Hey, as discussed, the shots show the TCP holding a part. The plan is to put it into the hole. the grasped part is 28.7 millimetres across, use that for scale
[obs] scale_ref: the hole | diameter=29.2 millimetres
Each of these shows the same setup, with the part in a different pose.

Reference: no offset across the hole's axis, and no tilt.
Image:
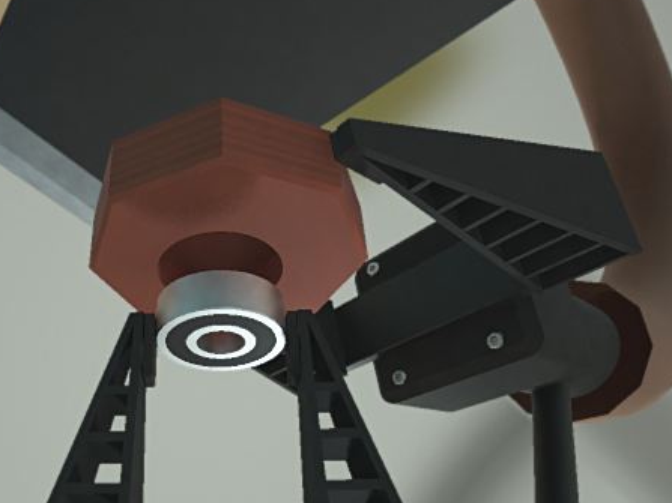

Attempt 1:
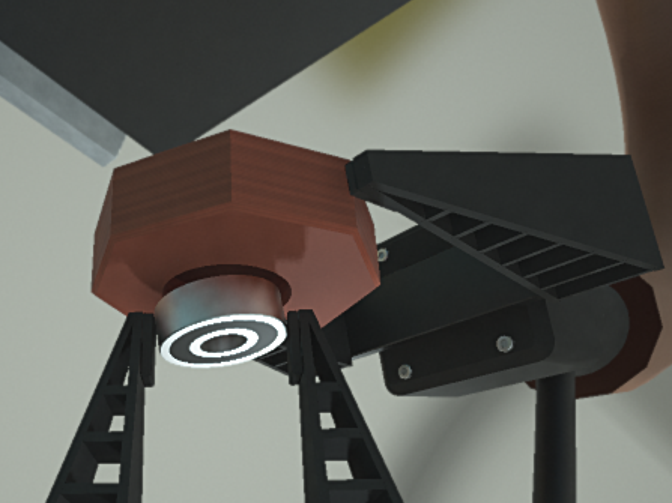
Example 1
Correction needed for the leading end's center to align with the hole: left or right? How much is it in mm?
2 mm right
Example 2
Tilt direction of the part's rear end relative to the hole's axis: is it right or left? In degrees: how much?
9° right
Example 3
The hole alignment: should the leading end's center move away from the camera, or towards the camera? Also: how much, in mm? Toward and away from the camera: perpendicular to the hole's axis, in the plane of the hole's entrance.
1 mm towards
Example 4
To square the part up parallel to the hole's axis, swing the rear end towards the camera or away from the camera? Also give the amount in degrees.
1° away
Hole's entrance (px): [226, 296]

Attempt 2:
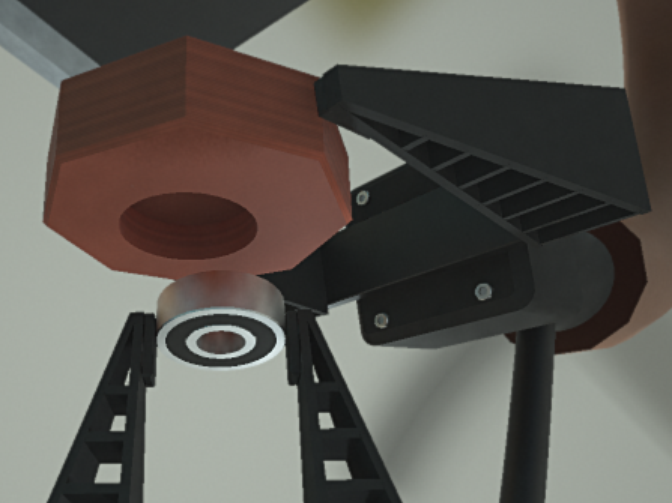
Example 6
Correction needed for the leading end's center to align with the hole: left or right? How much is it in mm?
7 mm left
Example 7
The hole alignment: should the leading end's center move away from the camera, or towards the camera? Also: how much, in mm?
12 mm towards
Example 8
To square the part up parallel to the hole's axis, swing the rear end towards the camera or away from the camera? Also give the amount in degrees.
12° away
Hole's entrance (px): [188, 230]

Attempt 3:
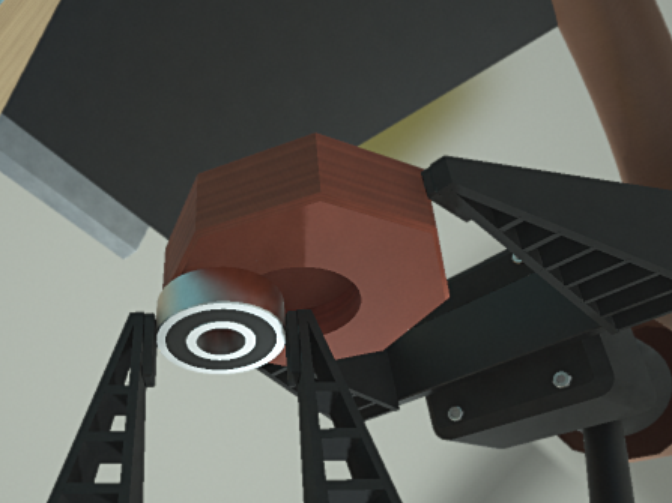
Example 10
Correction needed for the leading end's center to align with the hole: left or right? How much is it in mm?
17 mm right
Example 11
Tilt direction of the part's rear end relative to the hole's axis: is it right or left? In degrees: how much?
2° right
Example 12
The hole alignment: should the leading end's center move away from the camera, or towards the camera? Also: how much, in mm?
2 mm away
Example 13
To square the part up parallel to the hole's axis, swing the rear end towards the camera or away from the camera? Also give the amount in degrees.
2° away
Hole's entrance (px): [295, 307]

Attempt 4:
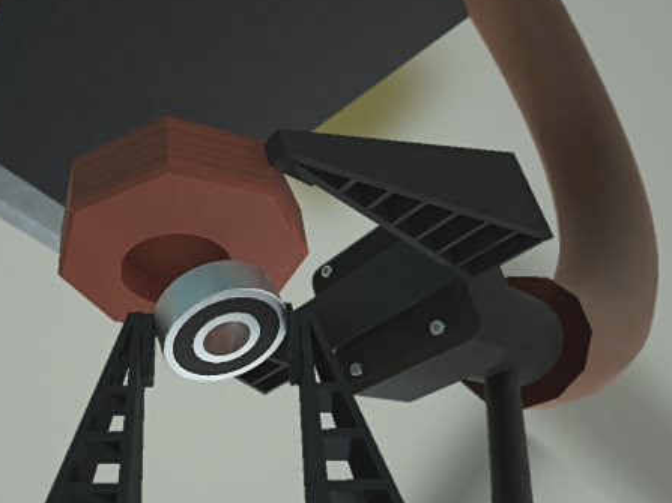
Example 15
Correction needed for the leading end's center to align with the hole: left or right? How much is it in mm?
9 mm left
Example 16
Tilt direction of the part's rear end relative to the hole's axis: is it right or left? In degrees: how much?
13° right
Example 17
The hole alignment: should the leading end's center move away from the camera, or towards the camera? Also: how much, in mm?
11 mm away
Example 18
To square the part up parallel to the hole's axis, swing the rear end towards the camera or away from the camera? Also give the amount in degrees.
10° away
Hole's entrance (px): [177, 272]

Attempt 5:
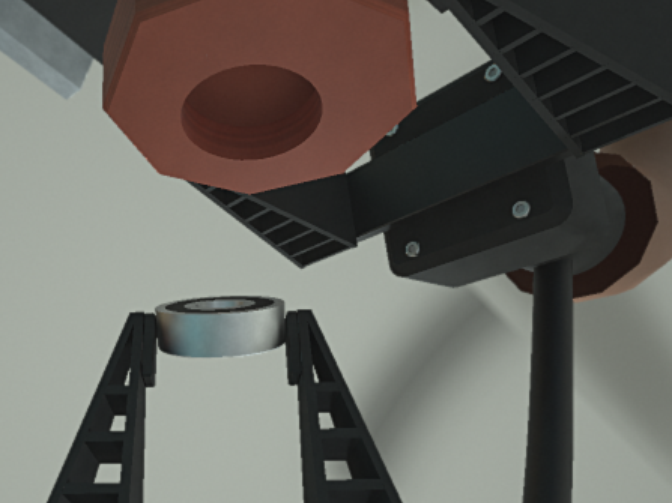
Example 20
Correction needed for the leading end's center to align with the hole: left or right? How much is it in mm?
8 mm right
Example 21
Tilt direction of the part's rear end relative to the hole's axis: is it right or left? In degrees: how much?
1° right
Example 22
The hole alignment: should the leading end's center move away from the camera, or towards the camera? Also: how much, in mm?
17 mm towards
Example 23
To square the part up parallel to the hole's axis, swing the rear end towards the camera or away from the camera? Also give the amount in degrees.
29° towards
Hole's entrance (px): [251, 118]

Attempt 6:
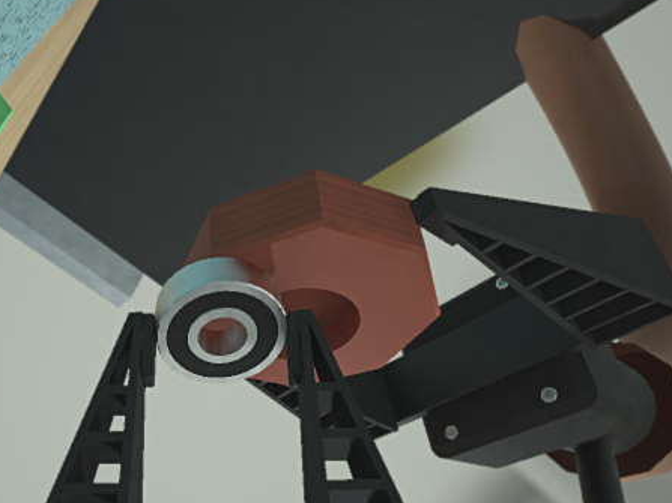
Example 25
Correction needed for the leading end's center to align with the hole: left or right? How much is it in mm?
19 mm right
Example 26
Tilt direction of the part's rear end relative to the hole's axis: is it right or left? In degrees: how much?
7° right
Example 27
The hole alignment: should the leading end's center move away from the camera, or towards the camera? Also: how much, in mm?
13 mm away
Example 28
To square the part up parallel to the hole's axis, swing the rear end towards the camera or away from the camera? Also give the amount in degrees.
14° away
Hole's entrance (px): [300, 327]

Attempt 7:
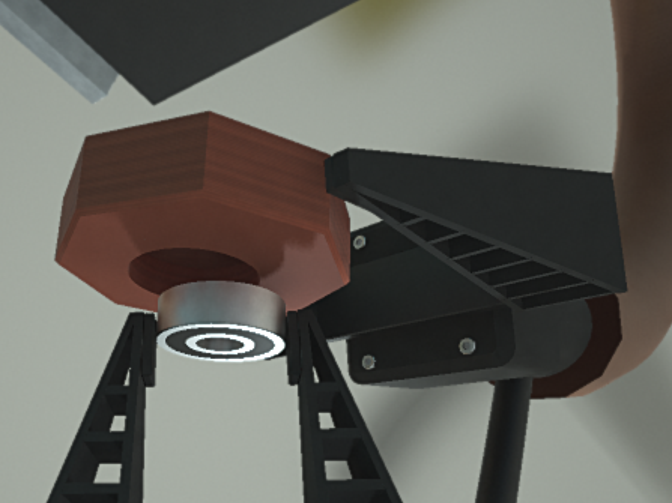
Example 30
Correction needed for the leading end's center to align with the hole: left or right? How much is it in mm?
7 mm left
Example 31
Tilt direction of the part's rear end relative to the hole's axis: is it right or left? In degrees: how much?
1° right
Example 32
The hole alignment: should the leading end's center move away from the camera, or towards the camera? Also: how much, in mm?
3 mm towards
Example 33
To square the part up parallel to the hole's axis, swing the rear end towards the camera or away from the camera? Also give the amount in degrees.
0°
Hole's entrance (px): [194, 278]
